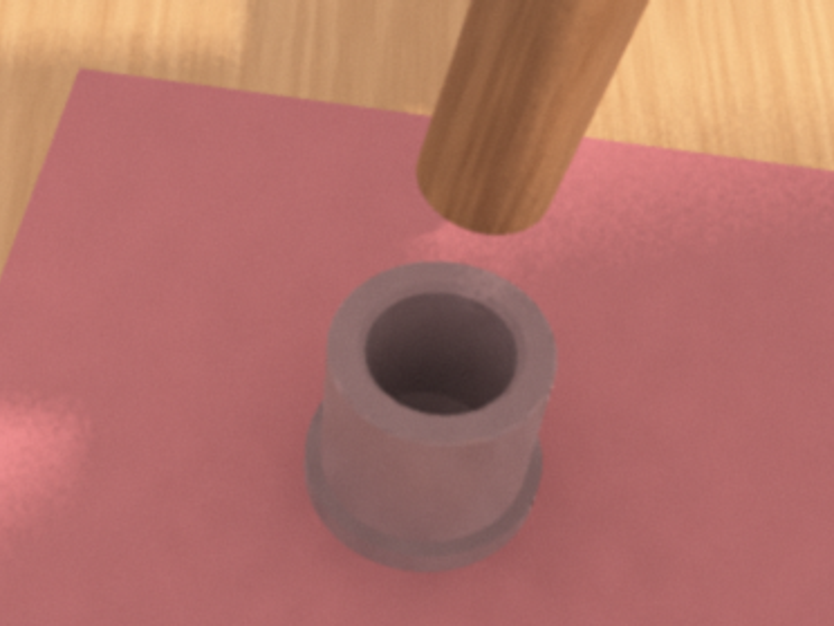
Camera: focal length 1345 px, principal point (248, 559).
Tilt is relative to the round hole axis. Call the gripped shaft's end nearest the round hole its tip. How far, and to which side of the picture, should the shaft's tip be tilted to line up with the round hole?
8° to the right
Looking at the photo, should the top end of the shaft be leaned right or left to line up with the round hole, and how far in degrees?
Left, 8°
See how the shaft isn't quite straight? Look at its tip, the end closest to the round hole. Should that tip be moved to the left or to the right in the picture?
Right
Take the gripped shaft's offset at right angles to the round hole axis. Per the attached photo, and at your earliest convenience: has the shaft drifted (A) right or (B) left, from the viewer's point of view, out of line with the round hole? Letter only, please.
A
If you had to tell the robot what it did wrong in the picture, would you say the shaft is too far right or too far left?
I'd say it's too far right.
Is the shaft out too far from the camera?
Yes
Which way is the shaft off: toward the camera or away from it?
Away from the camera, 7.8 mm.
